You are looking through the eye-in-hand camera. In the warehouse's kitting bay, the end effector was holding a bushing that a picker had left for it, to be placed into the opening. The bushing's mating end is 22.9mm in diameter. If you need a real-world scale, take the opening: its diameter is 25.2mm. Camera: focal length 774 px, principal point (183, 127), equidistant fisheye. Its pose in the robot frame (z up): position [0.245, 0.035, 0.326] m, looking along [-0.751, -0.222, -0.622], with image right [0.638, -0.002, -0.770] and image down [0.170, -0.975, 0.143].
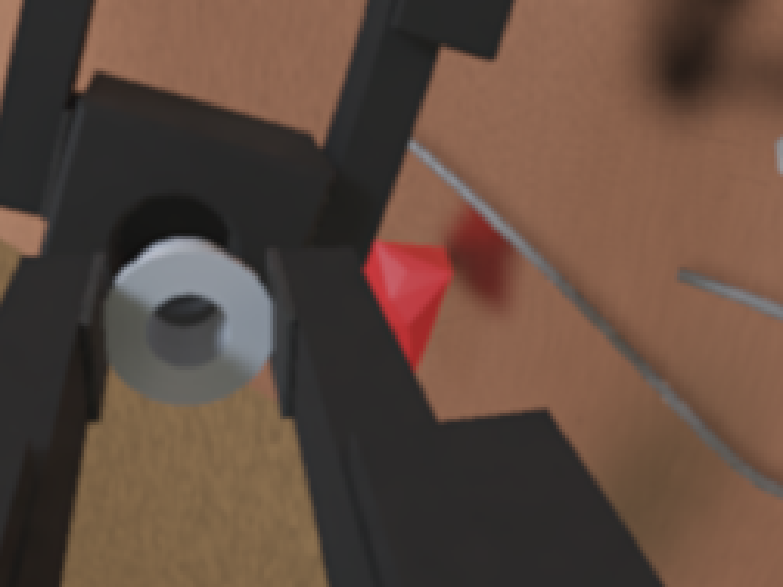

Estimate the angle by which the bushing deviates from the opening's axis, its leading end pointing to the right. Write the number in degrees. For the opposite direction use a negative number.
-2
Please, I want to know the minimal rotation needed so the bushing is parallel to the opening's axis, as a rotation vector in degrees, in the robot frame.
[2, -2, -2]
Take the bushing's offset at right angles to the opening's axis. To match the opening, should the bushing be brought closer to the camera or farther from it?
Closer
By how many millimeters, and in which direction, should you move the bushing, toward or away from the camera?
1.8 mm toward the camera
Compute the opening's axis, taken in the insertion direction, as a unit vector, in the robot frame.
[-0.77, 0.04, -0.63]
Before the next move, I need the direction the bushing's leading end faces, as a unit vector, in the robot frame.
[-0.79, -0.02, -0.61]
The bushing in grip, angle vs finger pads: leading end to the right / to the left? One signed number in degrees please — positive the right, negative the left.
-2
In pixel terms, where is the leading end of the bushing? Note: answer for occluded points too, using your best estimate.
(184, 293)
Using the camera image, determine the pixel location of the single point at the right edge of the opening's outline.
(233, 254)
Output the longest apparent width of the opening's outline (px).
119 px
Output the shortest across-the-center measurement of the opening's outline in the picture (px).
107 px
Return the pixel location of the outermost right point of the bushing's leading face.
(242, 292)
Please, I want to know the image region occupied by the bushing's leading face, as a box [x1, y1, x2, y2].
[126, 239, 242, 344]
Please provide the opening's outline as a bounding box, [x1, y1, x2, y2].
[115, 199, 233, 306]
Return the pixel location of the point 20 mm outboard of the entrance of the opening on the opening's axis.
(173, 298)
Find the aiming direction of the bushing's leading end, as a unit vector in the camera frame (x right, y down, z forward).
[-0.03, -0.21, 0.98]
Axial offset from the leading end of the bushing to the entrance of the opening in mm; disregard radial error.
14.2 mm
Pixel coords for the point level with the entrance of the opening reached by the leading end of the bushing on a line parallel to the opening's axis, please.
(184, 262)
